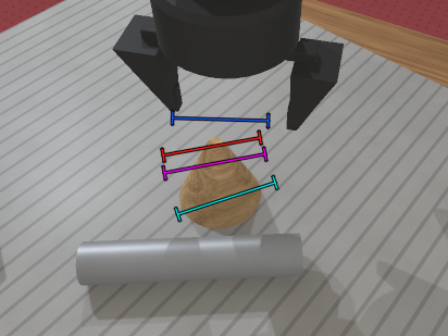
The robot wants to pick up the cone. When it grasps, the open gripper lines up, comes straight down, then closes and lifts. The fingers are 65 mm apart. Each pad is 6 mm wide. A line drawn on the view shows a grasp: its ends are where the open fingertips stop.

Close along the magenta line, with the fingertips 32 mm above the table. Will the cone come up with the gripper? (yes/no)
yes
